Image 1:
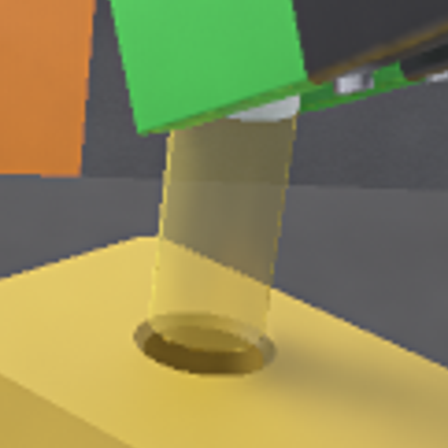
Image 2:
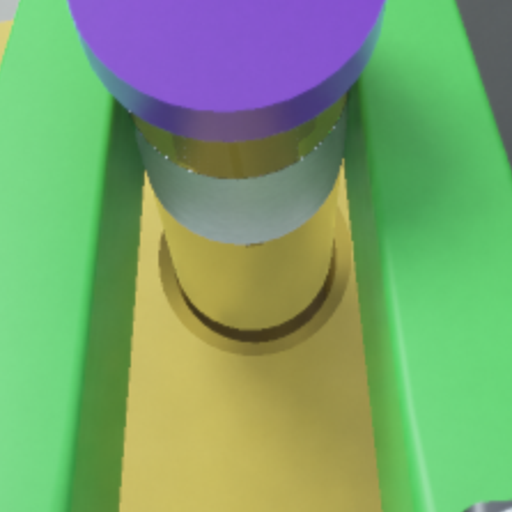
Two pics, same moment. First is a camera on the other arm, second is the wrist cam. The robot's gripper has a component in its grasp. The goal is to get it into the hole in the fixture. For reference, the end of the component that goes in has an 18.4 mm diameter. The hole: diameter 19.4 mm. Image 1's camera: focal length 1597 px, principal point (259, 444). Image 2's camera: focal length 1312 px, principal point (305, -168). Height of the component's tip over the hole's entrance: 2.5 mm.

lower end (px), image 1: (206, 329)
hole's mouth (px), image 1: (205, 343)
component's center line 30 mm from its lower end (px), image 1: (230, 149)
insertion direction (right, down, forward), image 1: [-0.14, 0.86, 0.48]
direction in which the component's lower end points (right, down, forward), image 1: [-0.14, 0.86, 0.49]
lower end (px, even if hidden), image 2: (252, 249)
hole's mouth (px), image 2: (255, 253)
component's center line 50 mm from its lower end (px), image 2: (239, 95)
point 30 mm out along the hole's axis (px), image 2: (249, 175)
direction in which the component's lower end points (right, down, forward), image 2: [-0.01, 0.53, 0.85]
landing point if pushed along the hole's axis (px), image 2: (253, 254)
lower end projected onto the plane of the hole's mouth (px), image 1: (204, 343)

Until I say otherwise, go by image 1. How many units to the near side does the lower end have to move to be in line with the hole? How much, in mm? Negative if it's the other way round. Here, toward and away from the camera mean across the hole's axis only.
-0.2

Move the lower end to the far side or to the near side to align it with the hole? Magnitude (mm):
far side, 0.2 mm

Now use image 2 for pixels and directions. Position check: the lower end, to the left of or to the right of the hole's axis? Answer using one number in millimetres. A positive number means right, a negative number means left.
-0.2
